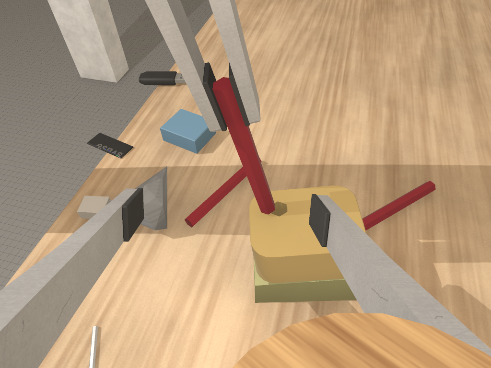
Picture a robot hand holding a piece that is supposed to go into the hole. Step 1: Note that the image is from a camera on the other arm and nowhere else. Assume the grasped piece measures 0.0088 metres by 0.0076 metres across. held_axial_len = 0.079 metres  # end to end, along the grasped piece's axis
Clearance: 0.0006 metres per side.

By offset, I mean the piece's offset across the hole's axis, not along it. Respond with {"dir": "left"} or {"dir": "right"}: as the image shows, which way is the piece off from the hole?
{"dir": "left"}
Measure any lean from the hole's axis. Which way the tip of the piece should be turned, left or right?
It should be turned to the left.
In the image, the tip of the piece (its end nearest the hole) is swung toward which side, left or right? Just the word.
right
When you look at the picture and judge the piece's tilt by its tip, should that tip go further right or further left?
The tip should go further left.
